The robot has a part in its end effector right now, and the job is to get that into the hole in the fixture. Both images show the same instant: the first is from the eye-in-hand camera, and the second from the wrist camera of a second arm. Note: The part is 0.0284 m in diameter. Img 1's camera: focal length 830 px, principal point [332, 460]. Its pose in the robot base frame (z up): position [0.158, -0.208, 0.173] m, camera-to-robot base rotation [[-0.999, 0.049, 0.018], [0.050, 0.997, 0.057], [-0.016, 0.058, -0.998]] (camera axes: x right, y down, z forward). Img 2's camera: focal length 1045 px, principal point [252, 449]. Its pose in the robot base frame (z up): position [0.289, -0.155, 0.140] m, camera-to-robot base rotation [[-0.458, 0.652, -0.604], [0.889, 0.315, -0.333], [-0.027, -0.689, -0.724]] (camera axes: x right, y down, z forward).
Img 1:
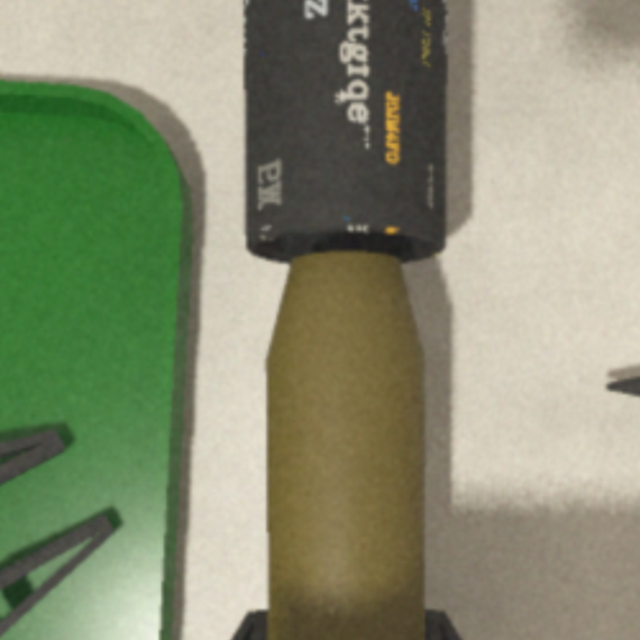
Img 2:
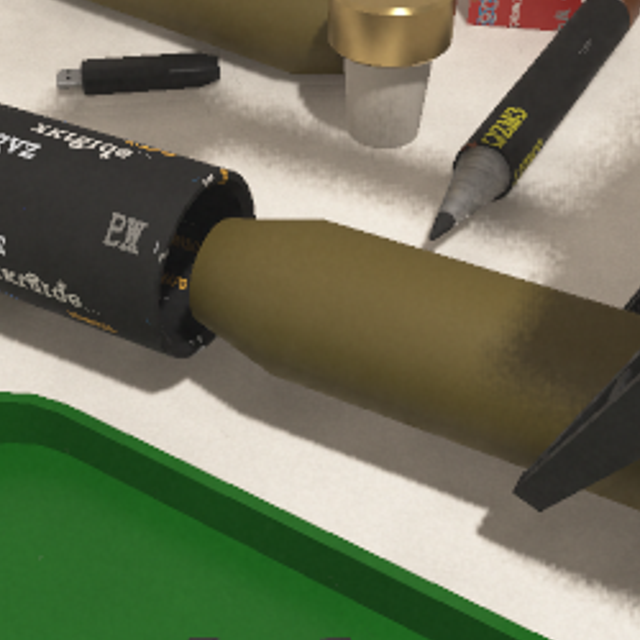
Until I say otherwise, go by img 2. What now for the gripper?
It's lined up and straight, so push it straight in.
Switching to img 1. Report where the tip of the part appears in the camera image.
[345, 262]
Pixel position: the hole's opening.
[345, 250]
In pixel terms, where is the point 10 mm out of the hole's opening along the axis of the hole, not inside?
[345, 308]
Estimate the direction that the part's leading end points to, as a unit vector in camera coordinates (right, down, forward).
[0.00, -1.00, -0.06]
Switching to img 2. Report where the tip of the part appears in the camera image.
[217, 271]
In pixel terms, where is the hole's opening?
[208, 267]
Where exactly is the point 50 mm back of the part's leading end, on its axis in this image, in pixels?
[478, 358]
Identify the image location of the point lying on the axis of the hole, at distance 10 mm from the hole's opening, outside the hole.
[256, 283]
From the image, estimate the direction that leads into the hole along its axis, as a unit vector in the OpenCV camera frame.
[-0.87, -0.35, 0.36]
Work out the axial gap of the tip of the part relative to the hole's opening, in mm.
2.0 mm
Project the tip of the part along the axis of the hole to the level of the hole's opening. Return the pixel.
[208, 268]
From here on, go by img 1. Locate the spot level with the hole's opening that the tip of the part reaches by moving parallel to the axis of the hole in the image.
[345, 251]
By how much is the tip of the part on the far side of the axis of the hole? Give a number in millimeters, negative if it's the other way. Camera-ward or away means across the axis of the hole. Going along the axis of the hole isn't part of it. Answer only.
0.1
